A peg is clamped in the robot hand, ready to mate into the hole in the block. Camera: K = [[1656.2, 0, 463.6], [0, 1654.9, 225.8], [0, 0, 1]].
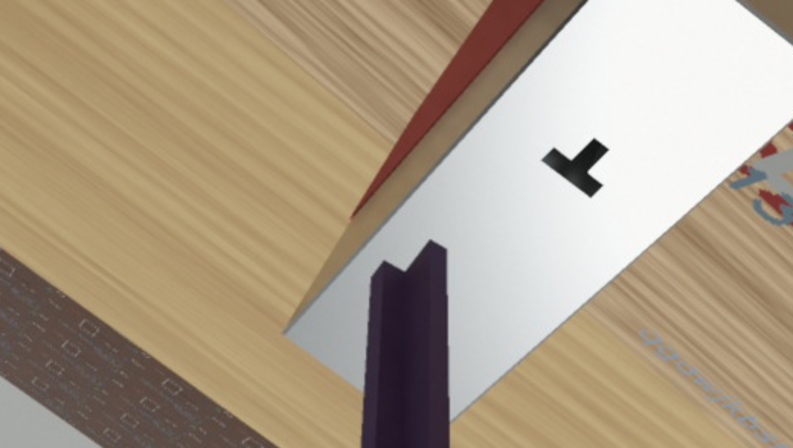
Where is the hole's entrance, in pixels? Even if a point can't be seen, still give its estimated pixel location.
x=583, y=161

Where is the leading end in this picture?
x=419, y=266

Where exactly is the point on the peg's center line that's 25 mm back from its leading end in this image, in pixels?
x=417, y=414

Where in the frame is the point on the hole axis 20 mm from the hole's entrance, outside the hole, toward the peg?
x=532, y=270

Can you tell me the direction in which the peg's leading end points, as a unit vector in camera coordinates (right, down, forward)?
[-0.02, -0.51, 0.86]

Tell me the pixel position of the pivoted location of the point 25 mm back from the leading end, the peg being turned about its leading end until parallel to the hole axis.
x=325, y=436

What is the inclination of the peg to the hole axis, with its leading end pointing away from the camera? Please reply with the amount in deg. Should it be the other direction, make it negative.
15.7

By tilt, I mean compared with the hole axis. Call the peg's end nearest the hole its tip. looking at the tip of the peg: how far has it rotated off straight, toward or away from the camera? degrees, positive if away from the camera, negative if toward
+15.7°

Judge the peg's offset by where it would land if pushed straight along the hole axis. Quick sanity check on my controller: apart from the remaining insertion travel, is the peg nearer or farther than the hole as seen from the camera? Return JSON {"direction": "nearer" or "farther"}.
{"direction": "nearer"}

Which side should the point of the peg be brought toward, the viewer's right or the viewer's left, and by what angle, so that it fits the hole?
The viewer's right, 15.1°

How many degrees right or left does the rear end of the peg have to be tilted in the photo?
15.1° left.

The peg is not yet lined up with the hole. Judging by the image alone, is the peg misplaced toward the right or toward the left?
Toward the left

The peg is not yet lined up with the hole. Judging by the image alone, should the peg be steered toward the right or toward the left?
Toward the right

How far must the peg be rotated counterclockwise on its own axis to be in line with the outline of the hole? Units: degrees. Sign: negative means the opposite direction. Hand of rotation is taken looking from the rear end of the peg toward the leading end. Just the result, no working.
-0.5
